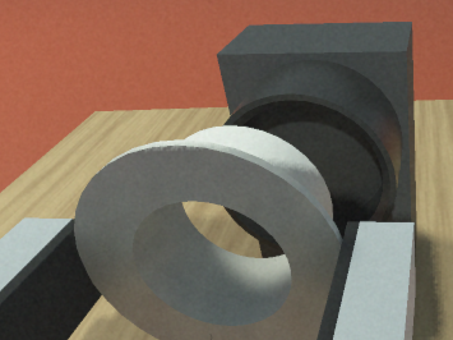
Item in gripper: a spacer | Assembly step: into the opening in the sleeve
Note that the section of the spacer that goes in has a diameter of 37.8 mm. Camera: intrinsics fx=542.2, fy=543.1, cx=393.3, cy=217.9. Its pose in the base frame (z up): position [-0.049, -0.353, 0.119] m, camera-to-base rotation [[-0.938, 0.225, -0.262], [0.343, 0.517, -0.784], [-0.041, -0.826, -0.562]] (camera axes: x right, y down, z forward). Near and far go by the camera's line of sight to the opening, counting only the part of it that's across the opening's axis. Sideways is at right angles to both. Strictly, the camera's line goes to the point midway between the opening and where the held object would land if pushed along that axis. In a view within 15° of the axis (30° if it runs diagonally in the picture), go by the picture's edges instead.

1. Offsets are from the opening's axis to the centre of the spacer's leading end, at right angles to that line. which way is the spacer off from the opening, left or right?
left
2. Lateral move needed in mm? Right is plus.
9.2 mm
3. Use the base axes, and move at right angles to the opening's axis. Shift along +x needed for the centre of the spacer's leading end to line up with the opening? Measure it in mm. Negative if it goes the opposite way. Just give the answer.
-7.7
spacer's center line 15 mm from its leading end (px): x=224, y=246
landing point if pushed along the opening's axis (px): x=267, y=170
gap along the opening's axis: 15.6 mm
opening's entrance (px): x=303, y=183
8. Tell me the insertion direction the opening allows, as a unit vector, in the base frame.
[-0.42, -0.91, 0.00]
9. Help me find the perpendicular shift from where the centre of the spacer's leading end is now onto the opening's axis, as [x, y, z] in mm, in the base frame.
[-7.7, 3.5, -3.6]
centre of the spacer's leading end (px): x=247, y=205
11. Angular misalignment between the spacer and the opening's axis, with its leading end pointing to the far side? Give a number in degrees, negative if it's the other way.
0
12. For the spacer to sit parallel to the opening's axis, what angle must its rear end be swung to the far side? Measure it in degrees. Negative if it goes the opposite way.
0
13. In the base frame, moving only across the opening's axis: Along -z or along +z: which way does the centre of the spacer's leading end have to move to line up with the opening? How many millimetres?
3.6 mm -z
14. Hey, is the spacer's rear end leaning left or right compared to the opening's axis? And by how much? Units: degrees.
0 deg
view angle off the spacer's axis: 38 deg
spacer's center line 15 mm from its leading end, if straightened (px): x=224, y=246
